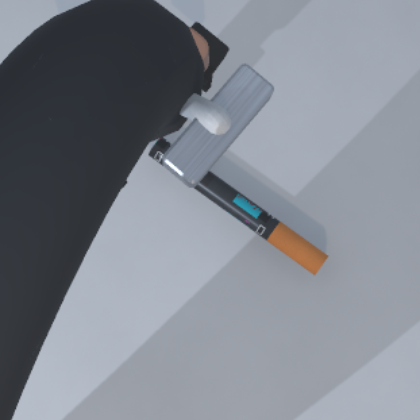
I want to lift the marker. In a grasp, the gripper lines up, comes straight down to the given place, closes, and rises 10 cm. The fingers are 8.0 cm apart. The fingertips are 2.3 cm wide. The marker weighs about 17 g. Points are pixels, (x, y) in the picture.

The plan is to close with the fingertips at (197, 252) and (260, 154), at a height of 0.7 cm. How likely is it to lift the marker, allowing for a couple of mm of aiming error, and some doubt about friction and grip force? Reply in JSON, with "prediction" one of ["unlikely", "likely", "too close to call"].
{"prediction": "likely"}
